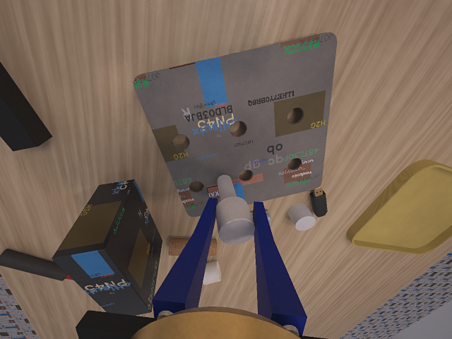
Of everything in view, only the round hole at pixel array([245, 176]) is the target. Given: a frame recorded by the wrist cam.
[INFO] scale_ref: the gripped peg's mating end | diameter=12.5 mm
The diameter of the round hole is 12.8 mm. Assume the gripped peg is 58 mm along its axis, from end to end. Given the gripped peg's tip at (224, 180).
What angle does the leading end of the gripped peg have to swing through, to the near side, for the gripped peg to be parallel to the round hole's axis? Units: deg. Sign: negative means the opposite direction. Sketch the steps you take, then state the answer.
If it were straight, the gripped peg would be seen about 37° from end-on
It's seen about 36° from end-on
Its tail end leans 37 - 36 = 1° to the near side, so its leading end points to the far side
Answer: 1

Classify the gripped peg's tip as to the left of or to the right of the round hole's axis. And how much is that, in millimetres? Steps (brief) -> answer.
Leading end at (224, 180), round hole at (245, 176)
Gap along the axis ≈ 4.3 mm
Pushed straight in, it lands at (223, 177)
Its miss has a component of 21.9 px left
Scale that way ≈ 1.13 px/mm
Offset = 21.9 / 1.13 = 19.4 mm
Answer: 19.4 mm left
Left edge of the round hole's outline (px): (239, 178)
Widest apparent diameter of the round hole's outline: 14 px
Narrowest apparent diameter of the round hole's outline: 11 px
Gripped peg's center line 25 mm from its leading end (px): (228, 199)
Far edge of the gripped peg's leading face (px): (226, 186)
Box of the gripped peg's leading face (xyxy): [217, 174, 231, 186]
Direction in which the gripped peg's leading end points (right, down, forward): [-0.15, -0.52, 0.84]
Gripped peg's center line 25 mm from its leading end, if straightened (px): (228, 200)
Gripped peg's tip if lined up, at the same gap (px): (246, 178)
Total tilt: 2 degrees
